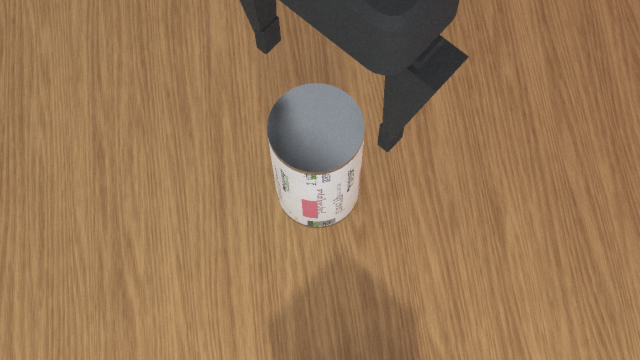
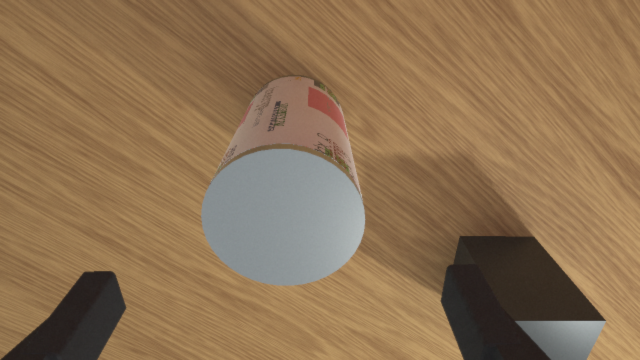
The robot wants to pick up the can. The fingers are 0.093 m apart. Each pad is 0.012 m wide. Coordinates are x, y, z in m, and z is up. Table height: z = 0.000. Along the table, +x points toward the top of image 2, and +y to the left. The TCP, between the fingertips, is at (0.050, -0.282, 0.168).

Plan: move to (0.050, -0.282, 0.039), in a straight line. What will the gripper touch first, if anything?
Nothing

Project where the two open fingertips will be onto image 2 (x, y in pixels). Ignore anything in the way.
(218, 132) and (377, 129)

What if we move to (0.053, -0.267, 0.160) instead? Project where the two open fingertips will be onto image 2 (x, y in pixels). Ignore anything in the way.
(79, 264) and (386, 258)

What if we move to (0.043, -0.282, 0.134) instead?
(165, 238) and (413, 234)

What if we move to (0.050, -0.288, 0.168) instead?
(142, 288) and (463, 282)

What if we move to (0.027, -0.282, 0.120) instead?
(183, 250) and (401, 247)
